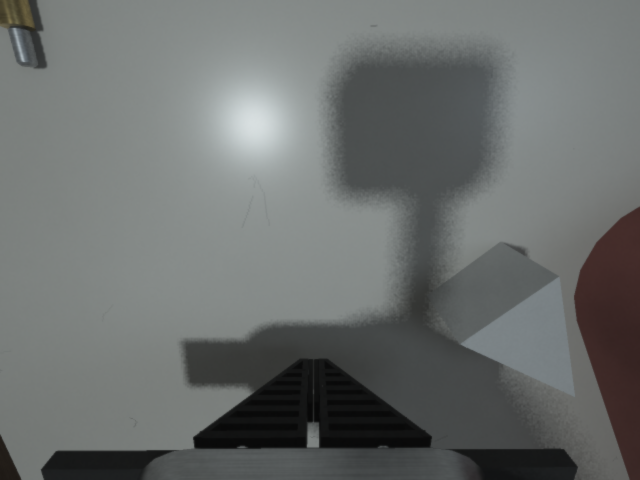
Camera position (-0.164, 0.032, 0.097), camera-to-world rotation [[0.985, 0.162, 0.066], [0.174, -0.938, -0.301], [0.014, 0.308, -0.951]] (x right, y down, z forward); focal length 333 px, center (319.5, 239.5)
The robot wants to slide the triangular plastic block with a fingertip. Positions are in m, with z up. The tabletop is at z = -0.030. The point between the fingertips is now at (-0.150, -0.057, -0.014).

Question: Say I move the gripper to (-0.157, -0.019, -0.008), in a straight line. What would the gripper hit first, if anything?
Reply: Nothing

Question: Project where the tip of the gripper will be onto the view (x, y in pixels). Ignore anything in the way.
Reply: (311, 287)

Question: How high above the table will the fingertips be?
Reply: 0.022 m

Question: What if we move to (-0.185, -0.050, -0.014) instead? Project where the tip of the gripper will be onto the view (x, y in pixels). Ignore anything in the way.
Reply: (224, 340)
